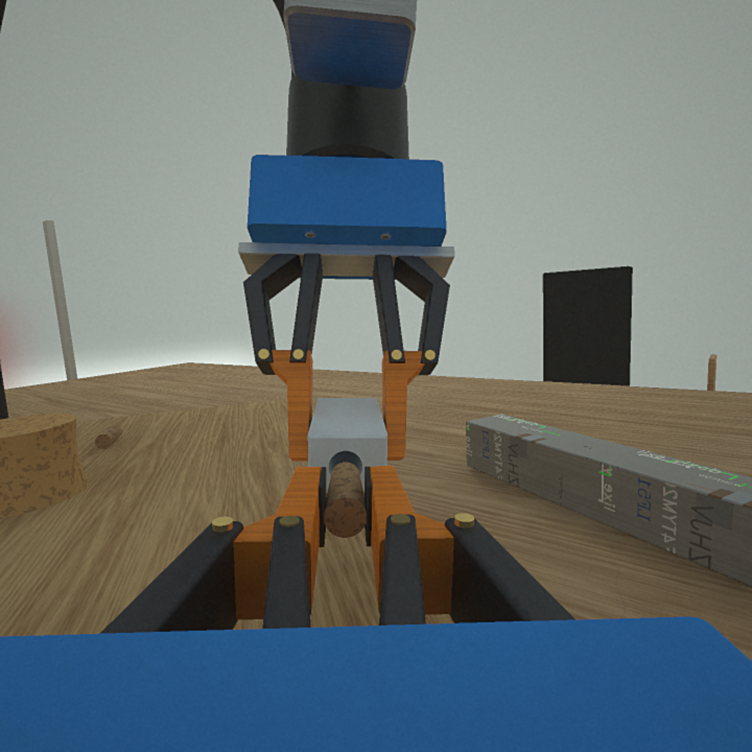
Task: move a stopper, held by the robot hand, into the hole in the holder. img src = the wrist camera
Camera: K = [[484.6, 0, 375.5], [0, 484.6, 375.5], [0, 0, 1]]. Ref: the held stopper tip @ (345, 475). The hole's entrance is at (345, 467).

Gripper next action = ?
It's lined up and straight, so slide it straight in.
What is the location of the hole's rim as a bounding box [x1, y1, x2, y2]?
[328, 450, 362, 483]
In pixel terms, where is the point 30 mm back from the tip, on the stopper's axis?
(345, 512)
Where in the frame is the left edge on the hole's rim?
(328, 467)
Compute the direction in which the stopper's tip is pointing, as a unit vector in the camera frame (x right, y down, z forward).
[-0.06, -0.16, 0.98]
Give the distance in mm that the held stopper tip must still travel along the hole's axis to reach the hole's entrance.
9.1 mm
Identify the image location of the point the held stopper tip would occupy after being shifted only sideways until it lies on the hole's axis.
(345, 475)
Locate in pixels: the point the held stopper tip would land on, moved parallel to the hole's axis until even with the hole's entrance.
(345, 467)
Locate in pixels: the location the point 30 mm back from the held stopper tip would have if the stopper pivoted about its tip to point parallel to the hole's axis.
(345, 512)
